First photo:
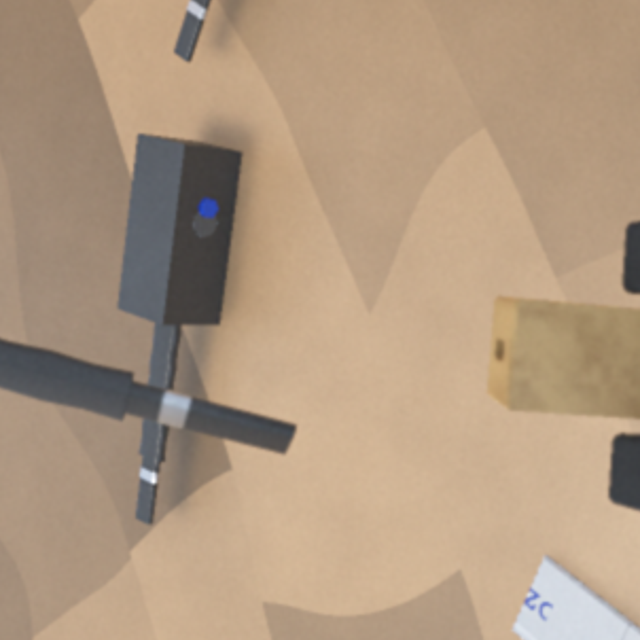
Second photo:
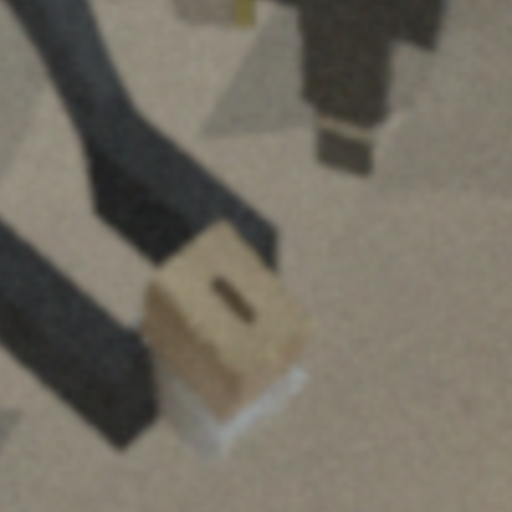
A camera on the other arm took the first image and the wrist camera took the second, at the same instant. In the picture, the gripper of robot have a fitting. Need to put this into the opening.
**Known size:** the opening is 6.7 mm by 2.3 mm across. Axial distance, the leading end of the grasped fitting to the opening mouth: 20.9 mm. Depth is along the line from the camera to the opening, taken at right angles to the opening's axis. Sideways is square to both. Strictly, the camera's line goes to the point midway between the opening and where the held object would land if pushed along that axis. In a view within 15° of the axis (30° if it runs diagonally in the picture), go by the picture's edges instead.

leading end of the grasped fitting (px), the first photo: (291,439)
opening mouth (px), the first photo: (499,349)
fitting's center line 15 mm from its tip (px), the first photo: (143,401)
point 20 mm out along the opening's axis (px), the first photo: (308,334)
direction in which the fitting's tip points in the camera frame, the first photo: [0.91, 0.27, 0.31]
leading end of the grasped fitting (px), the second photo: (344,165)
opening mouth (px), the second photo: (233,300)
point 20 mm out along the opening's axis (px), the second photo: (260,230)
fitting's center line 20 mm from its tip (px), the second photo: (345,86)
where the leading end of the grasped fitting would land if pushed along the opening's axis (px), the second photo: (307,244)
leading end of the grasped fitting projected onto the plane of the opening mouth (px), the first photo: (490,451)
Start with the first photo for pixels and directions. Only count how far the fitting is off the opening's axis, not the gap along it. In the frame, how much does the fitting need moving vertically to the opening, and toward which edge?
11.0 mm, toward the top edge
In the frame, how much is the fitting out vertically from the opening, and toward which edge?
11.0 mm, toward the bottom edge
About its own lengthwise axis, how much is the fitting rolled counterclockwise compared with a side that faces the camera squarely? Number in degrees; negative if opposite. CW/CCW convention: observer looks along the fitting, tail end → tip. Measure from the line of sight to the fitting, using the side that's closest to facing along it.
+23
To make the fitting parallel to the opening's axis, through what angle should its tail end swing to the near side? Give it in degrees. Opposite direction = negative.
-5
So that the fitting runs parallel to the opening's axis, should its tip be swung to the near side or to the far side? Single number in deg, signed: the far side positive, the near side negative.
-5
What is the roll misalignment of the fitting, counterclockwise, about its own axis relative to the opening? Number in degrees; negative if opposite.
+30
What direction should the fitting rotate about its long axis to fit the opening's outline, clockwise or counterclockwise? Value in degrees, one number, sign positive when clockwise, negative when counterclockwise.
+30
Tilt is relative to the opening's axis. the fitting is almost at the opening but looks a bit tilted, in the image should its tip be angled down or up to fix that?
its tip should be angled up.
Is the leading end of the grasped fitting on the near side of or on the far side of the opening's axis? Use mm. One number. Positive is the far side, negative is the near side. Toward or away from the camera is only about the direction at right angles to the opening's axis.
+1.4
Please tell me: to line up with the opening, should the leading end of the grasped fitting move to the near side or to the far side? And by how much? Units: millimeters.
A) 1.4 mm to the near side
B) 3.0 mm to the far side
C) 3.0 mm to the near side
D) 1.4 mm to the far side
A
